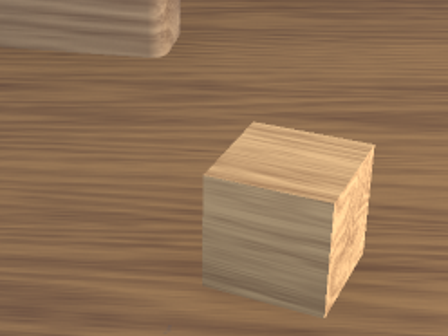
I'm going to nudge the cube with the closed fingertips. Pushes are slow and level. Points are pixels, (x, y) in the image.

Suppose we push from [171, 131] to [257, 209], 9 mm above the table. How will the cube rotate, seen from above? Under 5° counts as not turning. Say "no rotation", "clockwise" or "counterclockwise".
clockwise
